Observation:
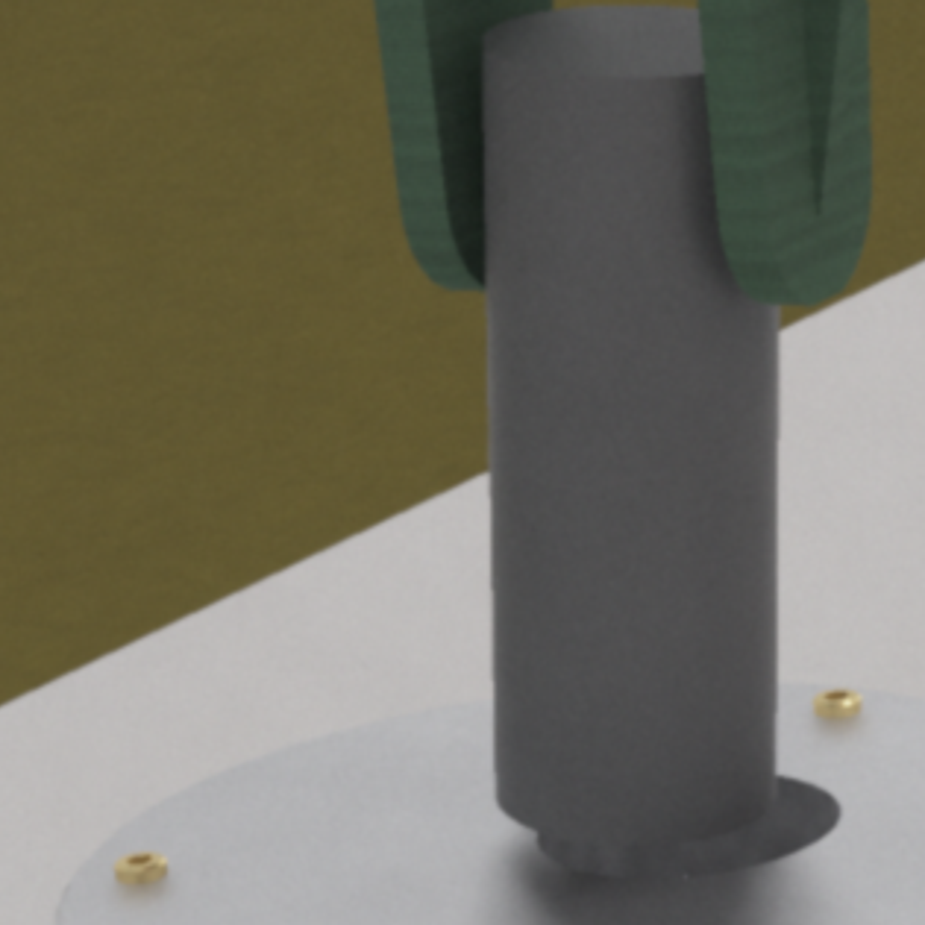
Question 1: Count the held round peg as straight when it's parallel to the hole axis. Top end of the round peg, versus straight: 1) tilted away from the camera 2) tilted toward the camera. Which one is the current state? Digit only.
2

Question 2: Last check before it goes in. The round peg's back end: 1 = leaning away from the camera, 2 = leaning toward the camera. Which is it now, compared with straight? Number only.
2

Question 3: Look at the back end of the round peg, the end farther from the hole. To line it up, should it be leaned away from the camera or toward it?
Away

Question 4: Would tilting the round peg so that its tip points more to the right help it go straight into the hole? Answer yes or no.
yes

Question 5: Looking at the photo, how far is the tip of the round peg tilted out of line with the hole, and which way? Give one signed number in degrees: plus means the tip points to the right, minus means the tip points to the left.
-5°

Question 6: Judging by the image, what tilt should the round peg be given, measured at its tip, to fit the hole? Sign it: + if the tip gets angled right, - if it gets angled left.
5°

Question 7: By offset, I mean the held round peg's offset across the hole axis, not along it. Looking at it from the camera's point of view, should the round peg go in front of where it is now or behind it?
front

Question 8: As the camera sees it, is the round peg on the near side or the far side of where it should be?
the far side

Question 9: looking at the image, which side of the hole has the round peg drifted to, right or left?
left

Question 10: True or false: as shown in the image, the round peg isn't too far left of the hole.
False

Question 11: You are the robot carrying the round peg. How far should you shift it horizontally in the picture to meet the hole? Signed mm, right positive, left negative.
+5 mm
